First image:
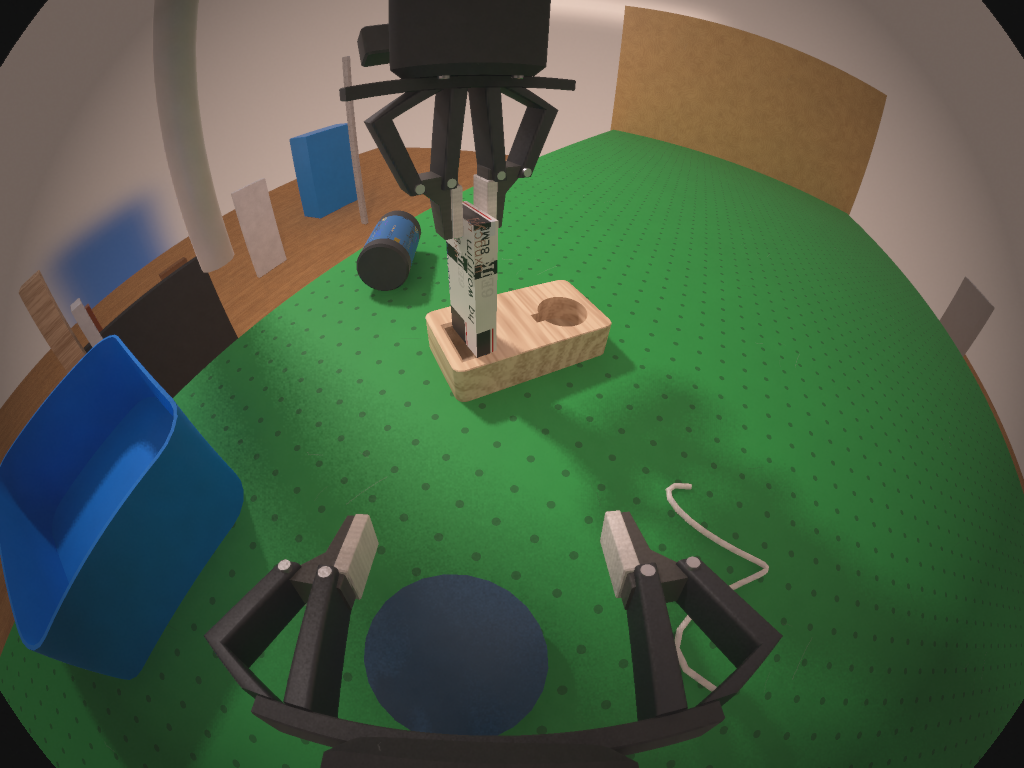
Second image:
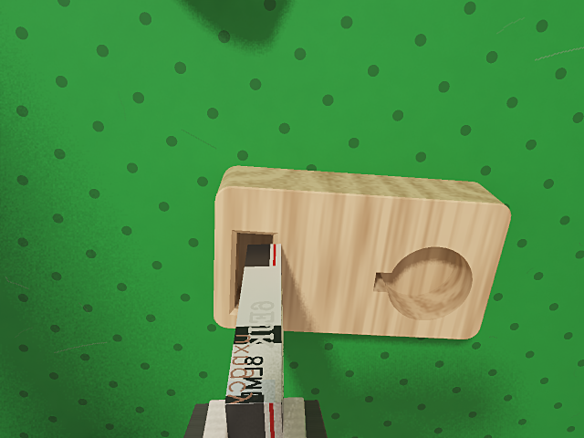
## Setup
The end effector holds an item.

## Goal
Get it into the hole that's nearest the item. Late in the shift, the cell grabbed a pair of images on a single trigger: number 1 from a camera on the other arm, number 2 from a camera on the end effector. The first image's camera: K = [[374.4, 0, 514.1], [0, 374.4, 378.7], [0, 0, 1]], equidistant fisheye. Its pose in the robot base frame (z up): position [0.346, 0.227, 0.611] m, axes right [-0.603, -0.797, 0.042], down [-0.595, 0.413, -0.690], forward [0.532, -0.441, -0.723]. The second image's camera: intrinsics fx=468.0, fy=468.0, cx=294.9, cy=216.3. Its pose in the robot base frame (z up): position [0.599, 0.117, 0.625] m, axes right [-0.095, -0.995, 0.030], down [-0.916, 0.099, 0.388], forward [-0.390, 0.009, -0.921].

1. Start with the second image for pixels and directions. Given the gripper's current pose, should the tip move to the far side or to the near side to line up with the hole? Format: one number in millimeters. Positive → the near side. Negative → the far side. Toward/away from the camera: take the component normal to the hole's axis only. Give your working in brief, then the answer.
The second image: tip at (265, 281), hole at (253, 275)
The first image: tip at (473, 338), hole at (464, 338)
Let g be the gap along the axis, d the offset away from the second image's camera, and s the offset to the right in the second image
s ≈ 5.5 mm
In the second image it looks 2.1 mm out along the axis: 0.5 g + 0.86 d - 0.02 s = 2.1
In the first image it looks -0.3 mm out along the axis: 0.77 g - 0.61 d + 0.2 s = -0.3
Solving: g = 0.1 mm, d = 2.5 mm
Final answer: 2.5
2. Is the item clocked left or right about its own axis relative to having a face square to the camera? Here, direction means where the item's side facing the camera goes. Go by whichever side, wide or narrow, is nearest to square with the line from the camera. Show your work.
Across its tip, its midline runs from (249, 282) to (281, 281)
Square to the camera, that would run from (249, 280) to (281, 282)
So it's rolled about 5° left
Final answer: Left
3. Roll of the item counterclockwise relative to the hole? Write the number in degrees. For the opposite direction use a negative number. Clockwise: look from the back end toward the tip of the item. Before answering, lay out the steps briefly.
Across its tip, its midline runs from (249, 282) to (281, 281)
Matched to the hole, that would run from (249, 280) to (281, 282)
So it's rolled about 5° counterclockwise
Final answer: 5
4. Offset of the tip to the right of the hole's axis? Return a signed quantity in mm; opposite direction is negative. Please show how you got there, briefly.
Tip at (265, 281), hole at (253, 275)
Gap along the axis ≈ 0.2 mm
Pushed straight in, it lands at (265, 281)
Its miss has a component of 13.4 px right
Scale that way ≈ 2.45 px/mm
Offset = 13.4 / 2.45 = 5.5 mm
Final answer: 5.5
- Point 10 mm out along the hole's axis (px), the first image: (463, 326)
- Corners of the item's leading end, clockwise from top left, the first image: (452, 327), (470, 320), (496, 350), (477, 358)
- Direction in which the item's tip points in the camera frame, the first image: [-0.04, 0.69, 0.72]
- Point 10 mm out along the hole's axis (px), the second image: (251, 288)
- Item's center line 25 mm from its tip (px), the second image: (264, 317)
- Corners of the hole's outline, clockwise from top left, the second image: (236, 234), (273, 236), (268, 312), (233, 311)
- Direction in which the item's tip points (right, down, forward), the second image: [-0.03, -0.39, 0.92]
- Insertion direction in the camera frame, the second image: [-0.03, -0.39, 0.92]
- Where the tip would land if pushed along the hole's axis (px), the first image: (473, 338)
